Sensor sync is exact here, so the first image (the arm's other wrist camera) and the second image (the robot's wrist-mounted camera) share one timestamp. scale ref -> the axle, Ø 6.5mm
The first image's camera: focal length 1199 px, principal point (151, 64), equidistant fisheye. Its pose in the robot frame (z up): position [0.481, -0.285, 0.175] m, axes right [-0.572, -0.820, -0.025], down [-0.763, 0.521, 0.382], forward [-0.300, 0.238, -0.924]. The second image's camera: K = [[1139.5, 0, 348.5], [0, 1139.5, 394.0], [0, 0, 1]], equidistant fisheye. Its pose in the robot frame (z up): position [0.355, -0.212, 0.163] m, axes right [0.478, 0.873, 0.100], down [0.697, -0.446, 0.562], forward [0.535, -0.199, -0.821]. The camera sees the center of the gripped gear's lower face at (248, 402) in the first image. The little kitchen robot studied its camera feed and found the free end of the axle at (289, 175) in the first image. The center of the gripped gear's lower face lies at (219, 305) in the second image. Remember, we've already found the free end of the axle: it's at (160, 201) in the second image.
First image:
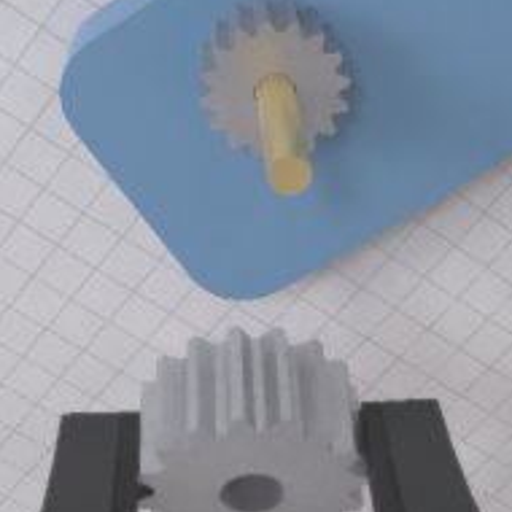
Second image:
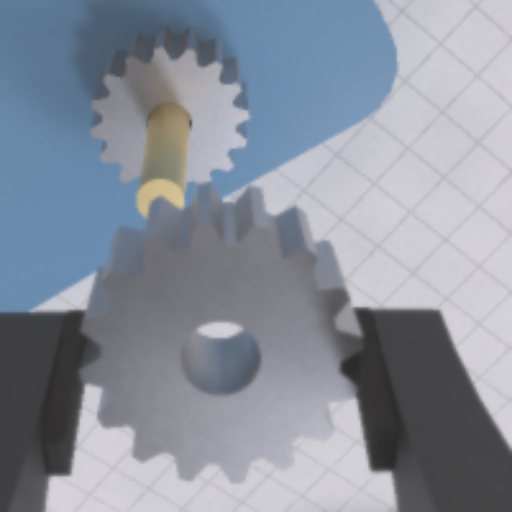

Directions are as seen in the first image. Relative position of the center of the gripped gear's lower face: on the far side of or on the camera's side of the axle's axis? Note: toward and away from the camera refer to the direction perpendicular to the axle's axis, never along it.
Far side
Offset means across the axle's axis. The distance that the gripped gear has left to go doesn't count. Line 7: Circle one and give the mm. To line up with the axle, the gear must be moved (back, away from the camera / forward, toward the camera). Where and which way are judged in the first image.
Forward, toward the camera, 7 mm
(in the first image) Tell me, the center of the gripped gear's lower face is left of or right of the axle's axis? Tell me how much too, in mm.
Left, 9 mm
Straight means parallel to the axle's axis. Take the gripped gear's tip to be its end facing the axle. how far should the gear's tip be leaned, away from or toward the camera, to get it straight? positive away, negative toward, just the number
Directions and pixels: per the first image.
+9°
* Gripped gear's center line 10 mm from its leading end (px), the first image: (251, 467)
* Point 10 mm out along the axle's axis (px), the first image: (295, 209)
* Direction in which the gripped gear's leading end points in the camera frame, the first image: [0.02, -0.52, 0.85]
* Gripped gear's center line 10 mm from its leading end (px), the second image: (220, 343)
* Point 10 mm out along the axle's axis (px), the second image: (156, 233)
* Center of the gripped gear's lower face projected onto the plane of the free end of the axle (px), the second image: (219, 147)
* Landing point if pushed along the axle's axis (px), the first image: (235, 224)
